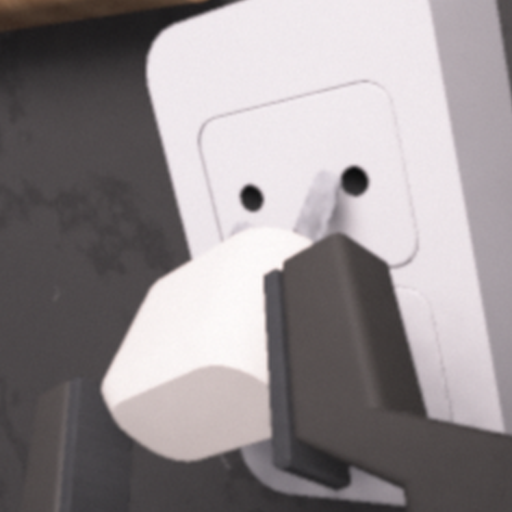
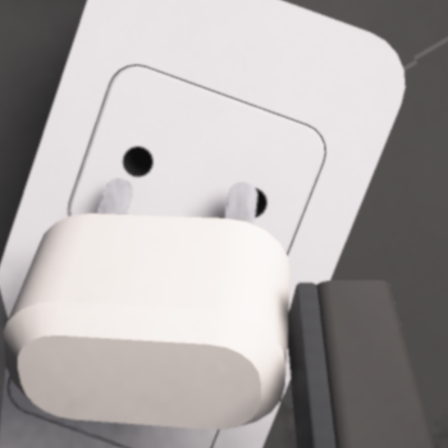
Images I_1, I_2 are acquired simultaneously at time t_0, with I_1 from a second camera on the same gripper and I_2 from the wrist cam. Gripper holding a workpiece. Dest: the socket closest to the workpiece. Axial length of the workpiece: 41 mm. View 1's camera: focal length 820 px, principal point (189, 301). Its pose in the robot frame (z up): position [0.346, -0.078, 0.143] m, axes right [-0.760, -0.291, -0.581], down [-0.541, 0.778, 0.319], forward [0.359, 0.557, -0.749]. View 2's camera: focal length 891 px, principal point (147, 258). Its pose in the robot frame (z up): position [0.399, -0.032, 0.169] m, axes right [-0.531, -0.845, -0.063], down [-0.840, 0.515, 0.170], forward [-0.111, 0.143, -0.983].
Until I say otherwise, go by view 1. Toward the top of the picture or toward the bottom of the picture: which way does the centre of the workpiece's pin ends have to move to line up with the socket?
up
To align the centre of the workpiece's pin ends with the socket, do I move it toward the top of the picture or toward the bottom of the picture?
up
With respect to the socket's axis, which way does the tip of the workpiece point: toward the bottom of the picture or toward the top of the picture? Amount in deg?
up, 29°
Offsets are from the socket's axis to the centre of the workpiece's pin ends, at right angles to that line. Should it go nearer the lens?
Yes
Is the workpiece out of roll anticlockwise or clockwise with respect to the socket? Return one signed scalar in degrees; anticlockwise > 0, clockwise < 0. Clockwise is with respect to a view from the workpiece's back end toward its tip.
20
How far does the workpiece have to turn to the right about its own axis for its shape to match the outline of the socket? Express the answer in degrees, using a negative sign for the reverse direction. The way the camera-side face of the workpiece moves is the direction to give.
20
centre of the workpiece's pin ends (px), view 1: (284, 205)
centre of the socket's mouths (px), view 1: (300, 190)
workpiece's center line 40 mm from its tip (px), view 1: (201, 409)
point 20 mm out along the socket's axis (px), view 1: (232, 220)
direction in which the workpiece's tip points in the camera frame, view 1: [0.34, -0.73, 0.59]
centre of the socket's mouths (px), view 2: (194, 182)
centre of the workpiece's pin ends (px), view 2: (180, 190)
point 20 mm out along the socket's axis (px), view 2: (193, 195)
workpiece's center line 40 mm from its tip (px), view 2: (139, 376)
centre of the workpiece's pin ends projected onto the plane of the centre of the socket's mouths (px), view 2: (181, 188)
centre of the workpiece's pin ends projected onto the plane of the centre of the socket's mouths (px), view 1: (293, 201)
